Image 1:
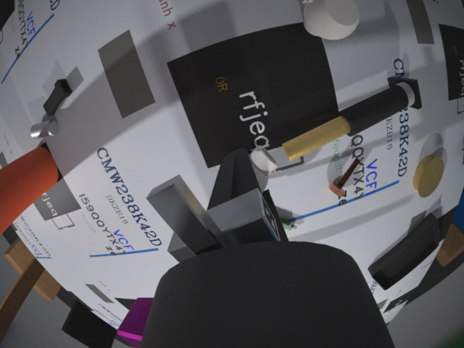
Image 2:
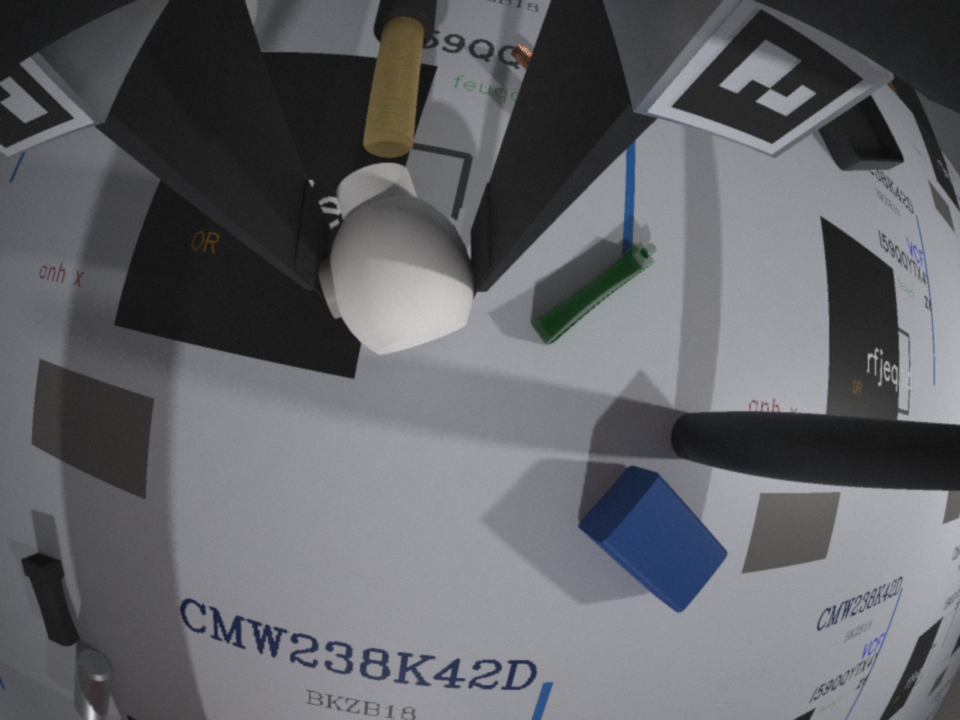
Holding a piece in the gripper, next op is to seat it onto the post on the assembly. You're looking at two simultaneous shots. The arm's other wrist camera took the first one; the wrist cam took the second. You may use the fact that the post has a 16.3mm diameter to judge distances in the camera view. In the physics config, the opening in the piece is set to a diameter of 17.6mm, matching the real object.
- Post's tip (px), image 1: (286,152)
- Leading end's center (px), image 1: (268,155)
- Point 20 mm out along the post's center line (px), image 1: (264,163)
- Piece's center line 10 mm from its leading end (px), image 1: (260,163)
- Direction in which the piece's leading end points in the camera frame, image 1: [0.67, -0.66, -0.34]
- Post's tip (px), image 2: (388,144)
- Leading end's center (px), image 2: (372,183)
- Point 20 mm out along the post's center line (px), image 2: (382,196)
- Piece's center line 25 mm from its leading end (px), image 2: (393,253)
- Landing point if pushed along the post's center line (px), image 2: (376,147)
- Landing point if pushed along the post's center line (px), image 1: (283,148)
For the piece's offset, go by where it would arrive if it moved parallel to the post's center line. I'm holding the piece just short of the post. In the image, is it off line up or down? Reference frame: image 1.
up
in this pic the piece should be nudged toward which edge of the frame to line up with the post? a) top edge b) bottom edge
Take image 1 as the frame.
b
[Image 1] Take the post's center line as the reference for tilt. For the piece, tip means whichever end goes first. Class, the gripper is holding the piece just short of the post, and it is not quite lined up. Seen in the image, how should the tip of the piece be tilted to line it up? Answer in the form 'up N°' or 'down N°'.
down 17.1°
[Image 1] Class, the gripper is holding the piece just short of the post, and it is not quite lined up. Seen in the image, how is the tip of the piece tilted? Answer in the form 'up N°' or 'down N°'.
up 17.1°
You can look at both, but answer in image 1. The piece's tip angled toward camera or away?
toward
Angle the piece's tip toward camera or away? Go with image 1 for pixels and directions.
away
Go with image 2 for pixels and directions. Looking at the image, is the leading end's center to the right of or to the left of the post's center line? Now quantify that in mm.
3.6 mm left
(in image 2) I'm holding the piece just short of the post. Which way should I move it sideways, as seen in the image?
Right.
